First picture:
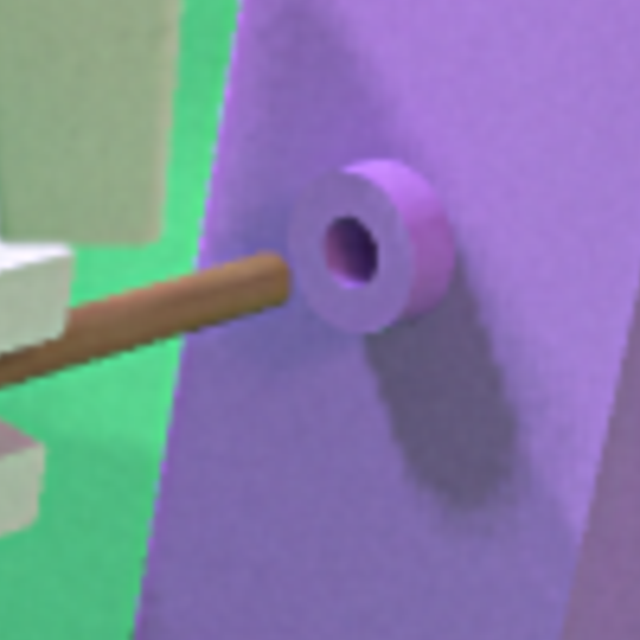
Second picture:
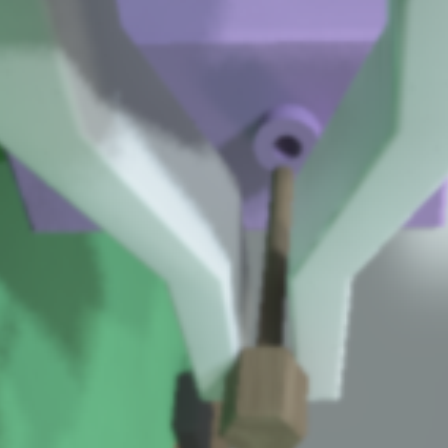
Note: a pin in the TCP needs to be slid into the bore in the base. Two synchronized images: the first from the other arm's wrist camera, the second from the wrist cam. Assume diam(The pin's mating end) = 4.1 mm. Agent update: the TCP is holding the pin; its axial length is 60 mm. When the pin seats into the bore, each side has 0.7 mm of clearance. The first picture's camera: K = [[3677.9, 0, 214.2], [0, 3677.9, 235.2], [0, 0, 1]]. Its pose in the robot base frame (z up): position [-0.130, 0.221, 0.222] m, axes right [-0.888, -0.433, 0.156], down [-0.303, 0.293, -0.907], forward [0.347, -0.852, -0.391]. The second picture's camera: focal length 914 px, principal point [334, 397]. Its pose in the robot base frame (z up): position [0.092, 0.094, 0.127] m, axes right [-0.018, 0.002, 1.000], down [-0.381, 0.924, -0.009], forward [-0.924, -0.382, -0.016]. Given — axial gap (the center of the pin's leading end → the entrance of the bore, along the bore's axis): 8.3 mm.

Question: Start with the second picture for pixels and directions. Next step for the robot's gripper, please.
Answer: It's lined up and straight, so guide it straight in.
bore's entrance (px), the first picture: [350, 252]
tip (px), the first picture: [272, 279]
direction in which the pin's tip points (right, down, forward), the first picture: [0.69, -0.19, 0.70]
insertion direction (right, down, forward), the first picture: [0.69, -0.18, 0.70]
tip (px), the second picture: [283, 174]
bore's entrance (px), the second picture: [287, 147]
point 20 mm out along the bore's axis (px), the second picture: [282, 215]
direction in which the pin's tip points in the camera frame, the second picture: [0.01, -0.76, 0.65]
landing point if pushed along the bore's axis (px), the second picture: [284, 147]
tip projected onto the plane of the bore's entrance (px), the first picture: [348, 258]
